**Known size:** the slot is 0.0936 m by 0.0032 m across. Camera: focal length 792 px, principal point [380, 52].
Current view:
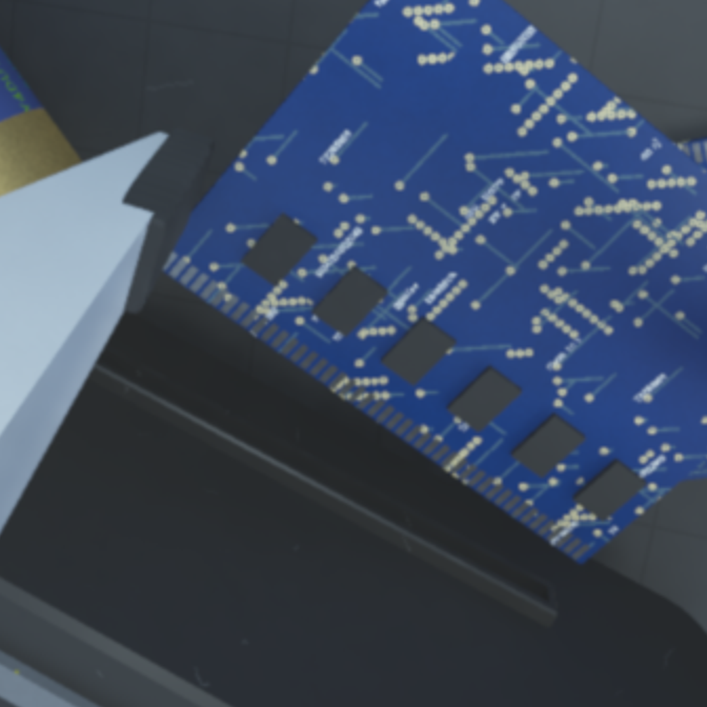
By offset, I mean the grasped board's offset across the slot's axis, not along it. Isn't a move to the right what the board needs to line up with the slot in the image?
No
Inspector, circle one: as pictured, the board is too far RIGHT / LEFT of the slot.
Right
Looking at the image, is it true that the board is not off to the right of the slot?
No
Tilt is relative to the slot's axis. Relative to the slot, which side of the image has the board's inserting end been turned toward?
Left
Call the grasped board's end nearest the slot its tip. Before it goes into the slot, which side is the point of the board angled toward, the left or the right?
It's angled toward the left.
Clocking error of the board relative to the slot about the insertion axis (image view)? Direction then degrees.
CCW 9 deg
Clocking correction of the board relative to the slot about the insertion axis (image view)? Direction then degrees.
CW 9 deg
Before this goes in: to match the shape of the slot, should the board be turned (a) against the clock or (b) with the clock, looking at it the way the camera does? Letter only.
b
